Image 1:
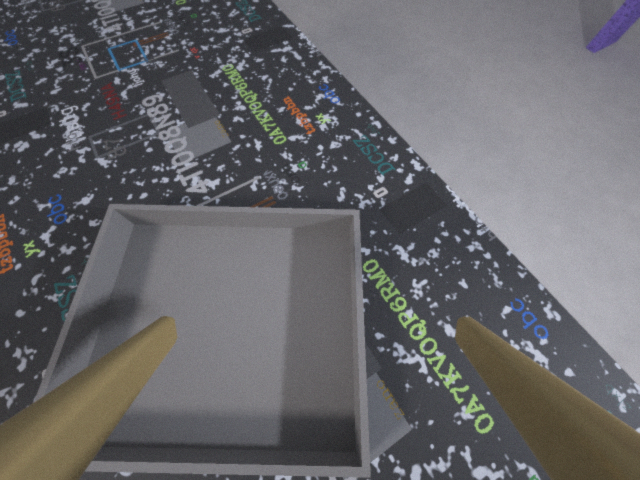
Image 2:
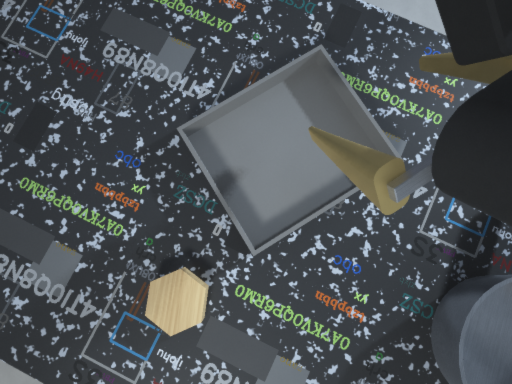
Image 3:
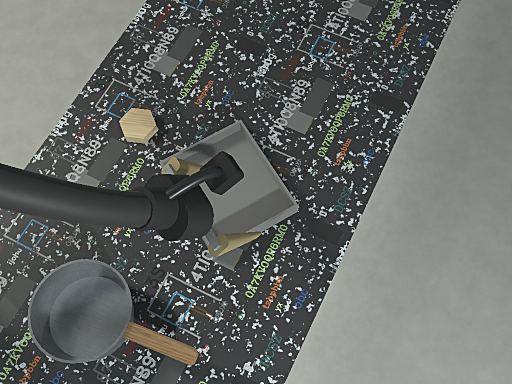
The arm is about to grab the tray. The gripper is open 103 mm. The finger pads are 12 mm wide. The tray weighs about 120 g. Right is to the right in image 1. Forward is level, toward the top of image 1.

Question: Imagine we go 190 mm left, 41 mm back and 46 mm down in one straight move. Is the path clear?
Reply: Yes
